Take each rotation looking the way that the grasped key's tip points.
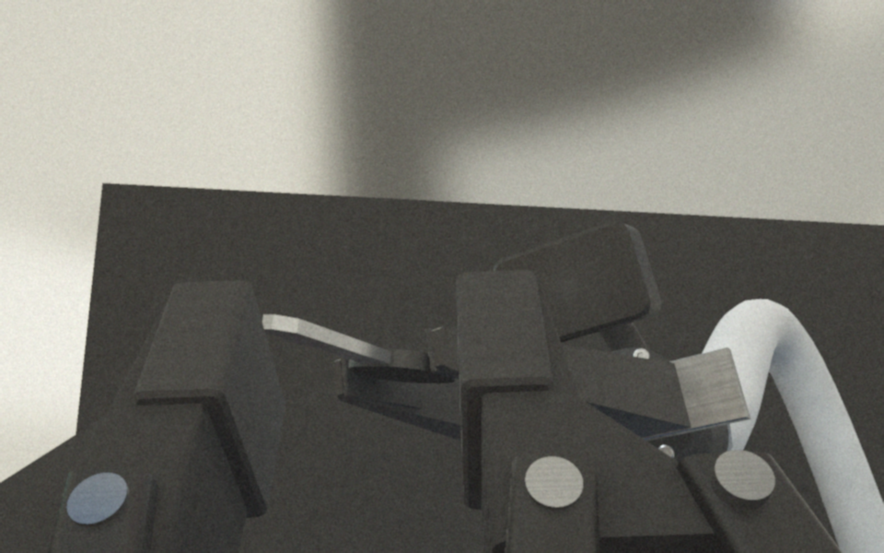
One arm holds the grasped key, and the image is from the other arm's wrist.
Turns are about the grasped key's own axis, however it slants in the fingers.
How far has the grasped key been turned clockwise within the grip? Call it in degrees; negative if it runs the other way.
-15
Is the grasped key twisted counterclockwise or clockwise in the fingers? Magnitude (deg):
15° counterclockwise
